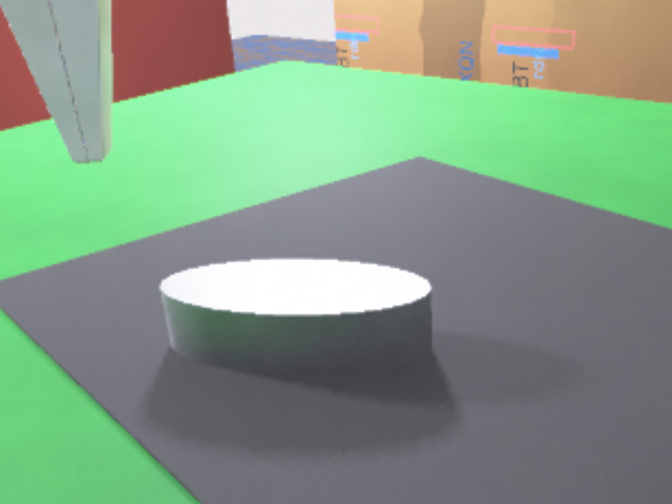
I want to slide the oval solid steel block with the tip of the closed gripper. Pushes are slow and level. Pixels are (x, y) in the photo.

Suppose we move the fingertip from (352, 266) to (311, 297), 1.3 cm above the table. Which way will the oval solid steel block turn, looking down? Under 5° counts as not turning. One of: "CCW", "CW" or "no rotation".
no rotation
